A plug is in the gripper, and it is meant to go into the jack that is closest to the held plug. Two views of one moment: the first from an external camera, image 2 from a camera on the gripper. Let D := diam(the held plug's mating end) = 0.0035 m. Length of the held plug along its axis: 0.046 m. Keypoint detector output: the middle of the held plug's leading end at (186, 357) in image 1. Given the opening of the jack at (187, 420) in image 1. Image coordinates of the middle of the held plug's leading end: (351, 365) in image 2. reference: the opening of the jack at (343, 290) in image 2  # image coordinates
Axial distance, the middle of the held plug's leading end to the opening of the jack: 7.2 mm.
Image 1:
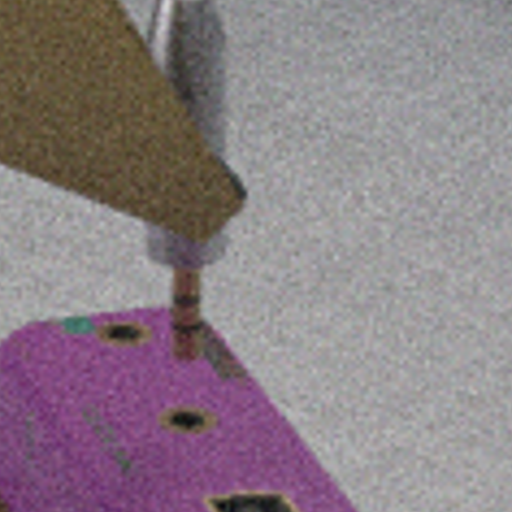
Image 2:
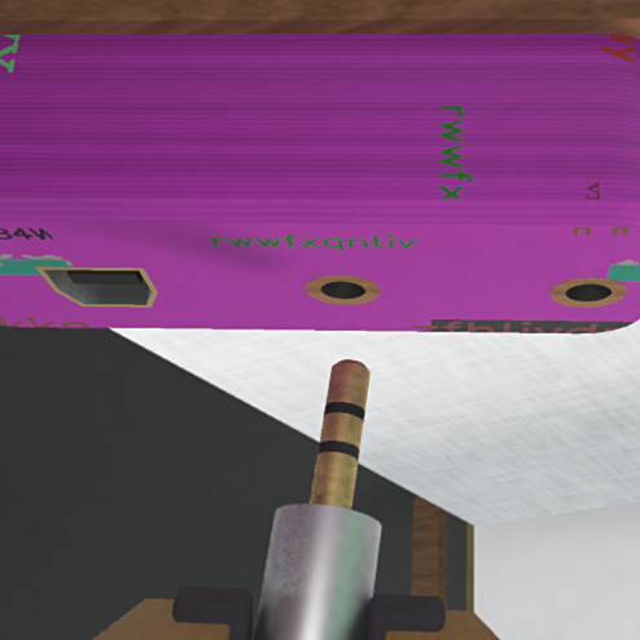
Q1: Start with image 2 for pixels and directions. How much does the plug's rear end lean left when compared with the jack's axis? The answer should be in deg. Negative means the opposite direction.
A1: 5

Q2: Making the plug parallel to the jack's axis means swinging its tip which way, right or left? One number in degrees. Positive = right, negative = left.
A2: -5

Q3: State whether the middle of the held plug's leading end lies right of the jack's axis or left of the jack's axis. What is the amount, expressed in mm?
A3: Right, 1 mm

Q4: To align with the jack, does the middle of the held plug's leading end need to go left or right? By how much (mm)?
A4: Left, 1 mm

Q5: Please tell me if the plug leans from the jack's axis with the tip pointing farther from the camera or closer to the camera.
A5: Farther

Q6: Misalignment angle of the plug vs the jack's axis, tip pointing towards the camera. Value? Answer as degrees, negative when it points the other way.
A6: -4

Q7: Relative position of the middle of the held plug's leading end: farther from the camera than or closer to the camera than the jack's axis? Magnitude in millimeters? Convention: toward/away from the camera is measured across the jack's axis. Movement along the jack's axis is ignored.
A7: 0 mm

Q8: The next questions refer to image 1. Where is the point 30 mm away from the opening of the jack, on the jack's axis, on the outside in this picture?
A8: (198, 172)

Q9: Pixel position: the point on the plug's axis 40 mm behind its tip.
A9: (186, 40)

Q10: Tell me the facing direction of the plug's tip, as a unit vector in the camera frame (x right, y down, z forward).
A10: [-0.01, 0.92, 0.39]

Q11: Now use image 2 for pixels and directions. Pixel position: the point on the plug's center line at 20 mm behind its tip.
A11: (317, 594)

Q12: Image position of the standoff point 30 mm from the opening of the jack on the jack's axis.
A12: (324, 634)

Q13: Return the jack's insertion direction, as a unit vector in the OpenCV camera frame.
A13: [0.03, -0.91, 0.41]

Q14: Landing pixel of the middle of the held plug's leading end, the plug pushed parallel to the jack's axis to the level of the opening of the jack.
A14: (355, 290)

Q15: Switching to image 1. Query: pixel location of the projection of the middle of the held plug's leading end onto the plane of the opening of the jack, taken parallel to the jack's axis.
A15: (184, 415)
